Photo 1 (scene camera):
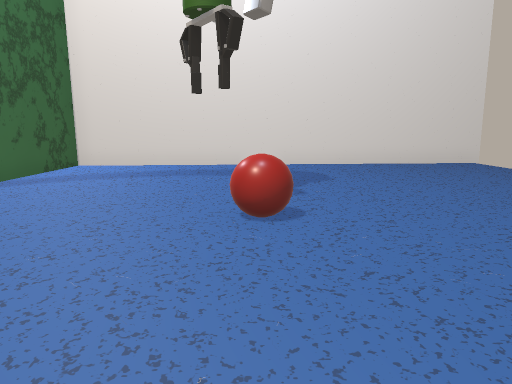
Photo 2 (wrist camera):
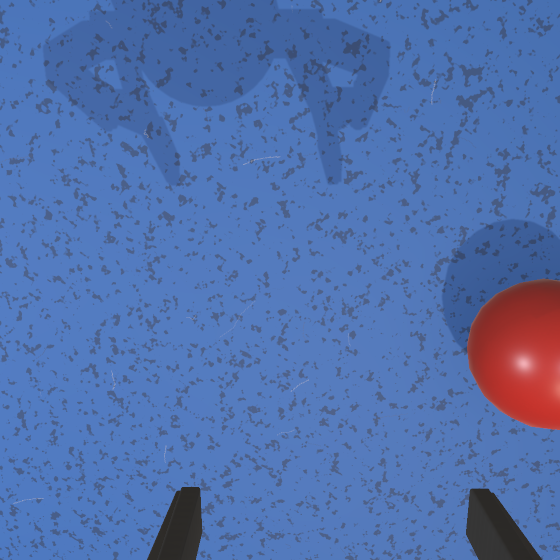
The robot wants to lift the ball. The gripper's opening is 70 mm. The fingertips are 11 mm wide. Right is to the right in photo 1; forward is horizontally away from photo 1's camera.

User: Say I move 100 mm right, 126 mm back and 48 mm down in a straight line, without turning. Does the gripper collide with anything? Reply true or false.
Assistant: false
